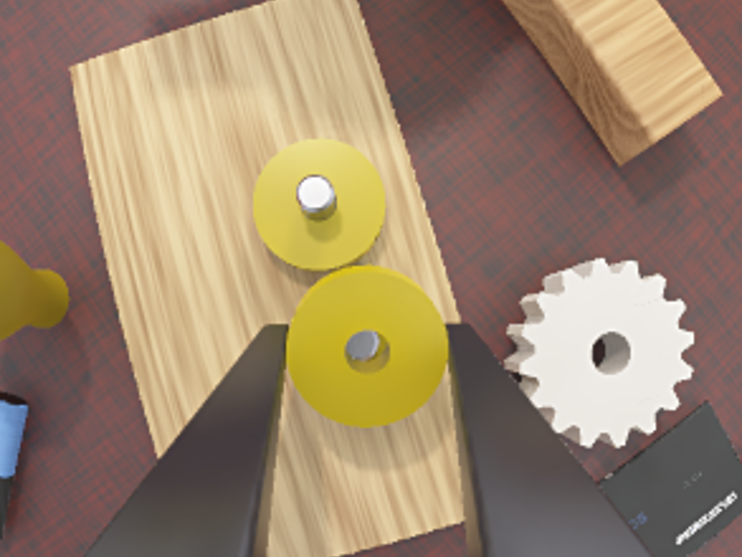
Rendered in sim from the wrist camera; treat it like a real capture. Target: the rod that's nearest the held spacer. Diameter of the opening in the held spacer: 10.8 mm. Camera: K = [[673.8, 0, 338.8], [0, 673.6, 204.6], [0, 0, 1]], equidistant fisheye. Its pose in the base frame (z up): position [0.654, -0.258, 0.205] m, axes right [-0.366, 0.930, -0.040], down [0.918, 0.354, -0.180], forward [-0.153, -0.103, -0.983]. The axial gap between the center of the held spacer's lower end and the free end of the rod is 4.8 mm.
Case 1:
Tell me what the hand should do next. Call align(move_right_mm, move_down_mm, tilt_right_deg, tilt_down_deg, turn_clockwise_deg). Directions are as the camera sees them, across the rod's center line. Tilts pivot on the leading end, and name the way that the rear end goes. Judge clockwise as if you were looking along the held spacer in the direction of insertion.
align(-1.9, 0.6, -2, -14, 0)

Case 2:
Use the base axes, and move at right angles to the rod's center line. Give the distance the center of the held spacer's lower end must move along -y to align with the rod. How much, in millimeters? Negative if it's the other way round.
2

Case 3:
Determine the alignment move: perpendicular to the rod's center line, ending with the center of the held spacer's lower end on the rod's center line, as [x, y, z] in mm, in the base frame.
[1.2, -1.5, 0.0]

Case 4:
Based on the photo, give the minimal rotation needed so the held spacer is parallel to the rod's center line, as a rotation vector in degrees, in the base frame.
[7, -12, 0]

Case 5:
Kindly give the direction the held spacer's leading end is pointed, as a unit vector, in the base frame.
[-0.21, -0.13, -0.97]

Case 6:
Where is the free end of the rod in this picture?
(358, 342)

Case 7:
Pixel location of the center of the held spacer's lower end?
(365, 340)

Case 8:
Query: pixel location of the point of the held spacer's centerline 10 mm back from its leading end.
(367, 351)

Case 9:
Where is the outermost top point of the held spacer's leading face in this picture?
(366, 264)

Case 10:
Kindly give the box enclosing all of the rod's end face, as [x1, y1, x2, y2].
[342, 326, 374, 358]

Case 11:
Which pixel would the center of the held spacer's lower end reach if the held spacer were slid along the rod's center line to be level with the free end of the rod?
(365, 339)

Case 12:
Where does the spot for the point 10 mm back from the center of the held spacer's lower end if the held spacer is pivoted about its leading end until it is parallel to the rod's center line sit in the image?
(365, 341)

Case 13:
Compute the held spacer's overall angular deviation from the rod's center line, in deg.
14
